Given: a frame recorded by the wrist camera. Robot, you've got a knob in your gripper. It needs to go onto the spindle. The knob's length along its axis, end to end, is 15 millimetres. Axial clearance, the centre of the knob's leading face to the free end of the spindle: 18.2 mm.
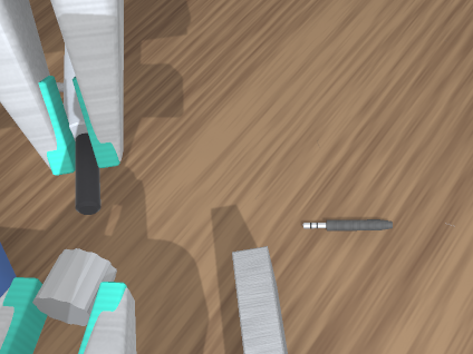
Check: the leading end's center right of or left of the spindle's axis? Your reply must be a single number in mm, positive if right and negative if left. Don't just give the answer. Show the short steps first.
Leading end at (89, 264), spindle at (88, 210)
Gap along the axis ≈ 18.2 mm
Pushed straight on, it lands at (88, 210)
Its miss has a component of 0.1 px left
Scale that way ≈ 3.57 px/mm
Offset = 0.1 / 3.57 = 0.0 mm
Answer: 0.0
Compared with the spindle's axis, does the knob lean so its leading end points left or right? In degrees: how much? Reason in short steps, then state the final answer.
Leading end at (89, 264)
10 mm back along its center line: (72, 296)
If it were straight, that would be at (89, 298)
The difference has a component of 17.0 px left
At about 4.09 px/mm, that's 17.0 / 4.09 = 4.2 mm
Its back end leans asin(4.2 / 10) = 25° that way, so its leading end points right
Answer: right, 25 deg
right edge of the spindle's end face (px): (97, 210)
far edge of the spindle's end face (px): (88, 215)
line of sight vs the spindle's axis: 57 deg
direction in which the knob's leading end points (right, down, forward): [0.17, -0.76, 0.63]
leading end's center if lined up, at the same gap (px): (89, 264)
